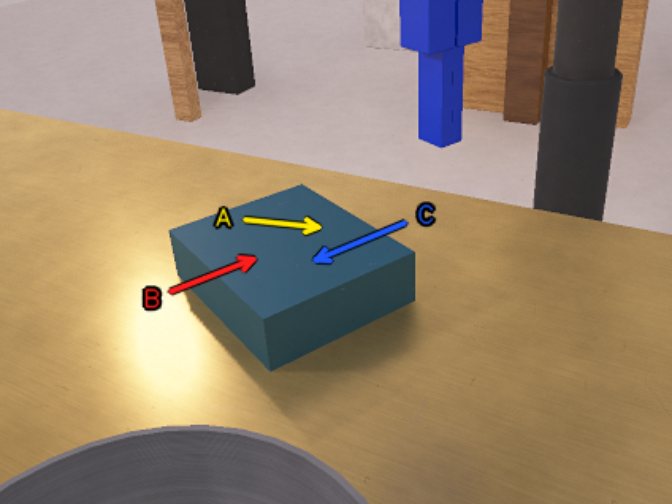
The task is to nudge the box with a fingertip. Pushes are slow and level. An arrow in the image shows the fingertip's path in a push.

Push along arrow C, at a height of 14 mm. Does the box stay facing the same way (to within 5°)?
Yes
